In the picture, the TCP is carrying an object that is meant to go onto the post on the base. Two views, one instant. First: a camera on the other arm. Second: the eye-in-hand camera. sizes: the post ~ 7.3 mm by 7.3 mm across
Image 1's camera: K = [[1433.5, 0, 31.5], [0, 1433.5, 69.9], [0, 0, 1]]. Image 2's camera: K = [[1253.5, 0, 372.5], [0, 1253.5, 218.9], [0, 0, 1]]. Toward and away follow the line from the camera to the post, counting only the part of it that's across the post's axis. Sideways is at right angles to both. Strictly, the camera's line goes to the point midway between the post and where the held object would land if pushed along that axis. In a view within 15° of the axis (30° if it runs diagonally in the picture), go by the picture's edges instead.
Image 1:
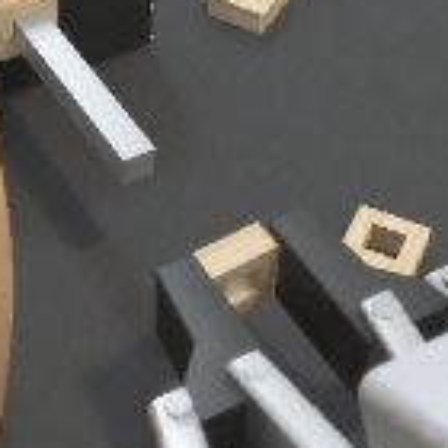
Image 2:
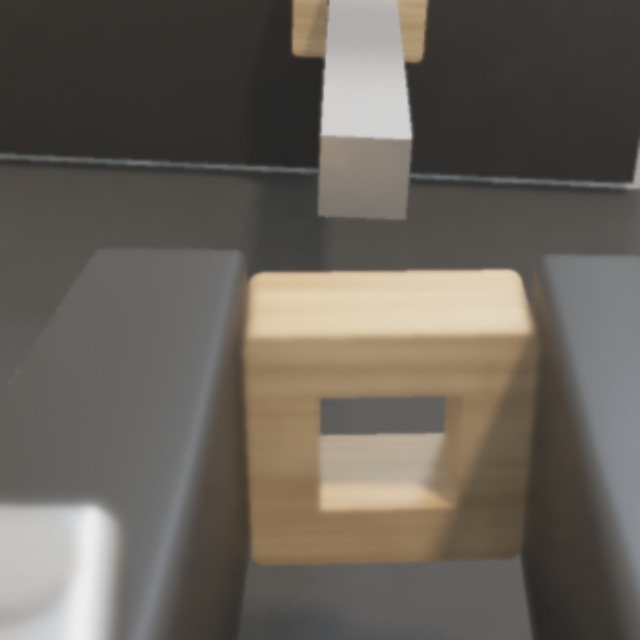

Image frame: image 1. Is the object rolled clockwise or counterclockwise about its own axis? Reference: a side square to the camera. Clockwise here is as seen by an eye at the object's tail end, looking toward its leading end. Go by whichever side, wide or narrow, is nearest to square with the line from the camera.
Clockwise
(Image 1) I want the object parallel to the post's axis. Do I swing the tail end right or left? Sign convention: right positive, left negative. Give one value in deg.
-1.8
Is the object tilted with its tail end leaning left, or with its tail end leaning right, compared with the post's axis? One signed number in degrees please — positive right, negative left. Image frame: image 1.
1.8
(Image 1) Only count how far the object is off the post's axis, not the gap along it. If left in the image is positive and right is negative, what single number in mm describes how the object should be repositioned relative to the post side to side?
+1.0 mm
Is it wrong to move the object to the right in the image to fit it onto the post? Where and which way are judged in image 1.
Yes
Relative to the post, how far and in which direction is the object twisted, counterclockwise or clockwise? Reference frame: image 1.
It's twisted 2.6° counterclockwise.
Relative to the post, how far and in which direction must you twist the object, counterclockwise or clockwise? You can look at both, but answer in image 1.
Twist it 2.6° clockwise.
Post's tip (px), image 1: (138, 166)
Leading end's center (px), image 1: (222, 263)
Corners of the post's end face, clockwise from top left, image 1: (123, 160), (154, 148), (153, 173), (122, 185)
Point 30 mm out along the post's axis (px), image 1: (217, 267)
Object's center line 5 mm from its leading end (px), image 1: (237, 281)
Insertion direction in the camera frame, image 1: [-0.45, -0.59, 0.66]
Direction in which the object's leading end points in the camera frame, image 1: [-0.48, -0.58, 0.65]
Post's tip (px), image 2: (364, 178)
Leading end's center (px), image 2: (383, 382)
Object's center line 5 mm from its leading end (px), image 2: (387, 433)
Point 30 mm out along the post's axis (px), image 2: (367, 389)
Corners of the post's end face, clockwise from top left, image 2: (321, 135), (411, 139), (405, 219), (317, 215)
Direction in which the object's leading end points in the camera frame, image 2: [-0.05, -0.46, 0.89]
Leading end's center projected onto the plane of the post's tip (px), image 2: (375, 172)
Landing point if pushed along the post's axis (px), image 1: (142, 163)
